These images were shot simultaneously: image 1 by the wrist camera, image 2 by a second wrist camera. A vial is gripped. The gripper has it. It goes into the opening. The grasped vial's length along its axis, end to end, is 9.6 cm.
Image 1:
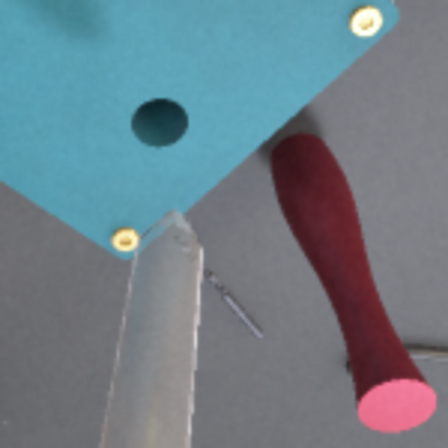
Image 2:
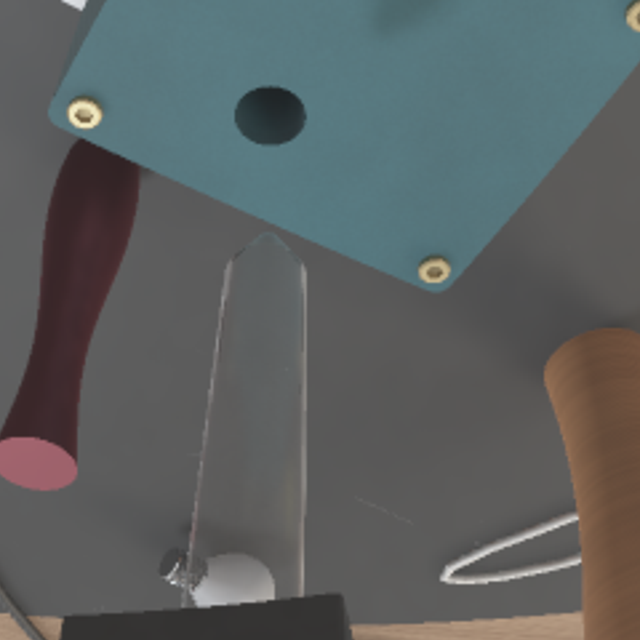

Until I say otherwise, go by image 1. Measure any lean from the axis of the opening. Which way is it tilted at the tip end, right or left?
right
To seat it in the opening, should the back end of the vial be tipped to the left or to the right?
right
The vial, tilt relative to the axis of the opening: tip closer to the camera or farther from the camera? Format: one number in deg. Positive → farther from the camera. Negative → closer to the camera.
2
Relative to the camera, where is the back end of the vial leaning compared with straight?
Toward the camera
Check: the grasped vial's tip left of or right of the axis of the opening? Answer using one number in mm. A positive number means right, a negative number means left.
0
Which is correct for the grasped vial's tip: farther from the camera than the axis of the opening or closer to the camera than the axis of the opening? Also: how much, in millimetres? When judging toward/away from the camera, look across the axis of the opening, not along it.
0 mm
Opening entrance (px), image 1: (159,123)
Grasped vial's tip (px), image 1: (173,216)
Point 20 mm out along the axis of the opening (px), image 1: (168,180)
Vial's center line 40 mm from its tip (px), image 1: (150,402)
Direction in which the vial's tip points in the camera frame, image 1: [0.16, -0.50, 0.85]
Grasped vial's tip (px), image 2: (268,240)
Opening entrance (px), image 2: (270,116)
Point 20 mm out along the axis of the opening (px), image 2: (268,192)
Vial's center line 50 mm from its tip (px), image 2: (250,498)
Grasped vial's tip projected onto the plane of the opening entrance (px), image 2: (271,116)
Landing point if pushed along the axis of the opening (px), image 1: (160,122)
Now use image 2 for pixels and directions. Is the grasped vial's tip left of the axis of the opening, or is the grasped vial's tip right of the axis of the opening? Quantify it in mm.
0 mm
